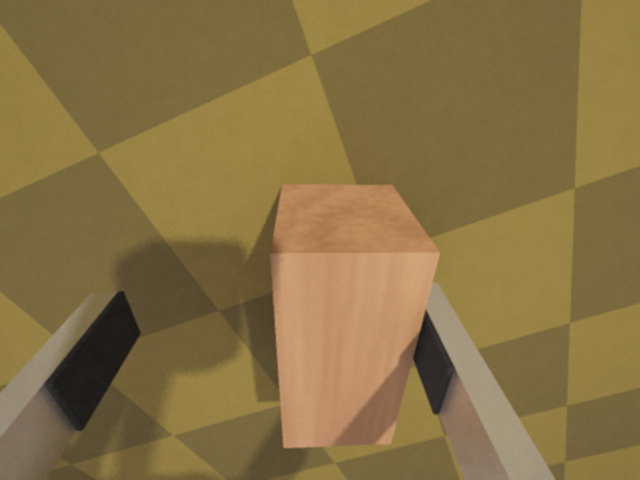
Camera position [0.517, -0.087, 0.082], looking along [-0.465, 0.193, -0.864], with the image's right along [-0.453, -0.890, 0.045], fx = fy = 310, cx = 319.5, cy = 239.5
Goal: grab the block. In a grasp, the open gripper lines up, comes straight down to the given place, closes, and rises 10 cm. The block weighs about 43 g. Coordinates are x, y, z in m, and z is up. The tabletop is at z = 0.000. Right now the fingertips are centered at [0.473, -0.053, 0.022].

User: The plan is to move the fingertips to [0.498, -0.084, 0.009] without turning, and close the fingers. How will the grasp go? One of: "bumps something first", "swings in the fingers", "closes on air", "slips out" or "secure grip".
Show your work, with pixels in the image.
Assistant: Open fingertips: [184, 154] and [478, 150]
Their height above the table: 0.009 m
Way in: clear.
Between the pads: nothing. They close 0.004 m to the side of it.
Answer: closes on air
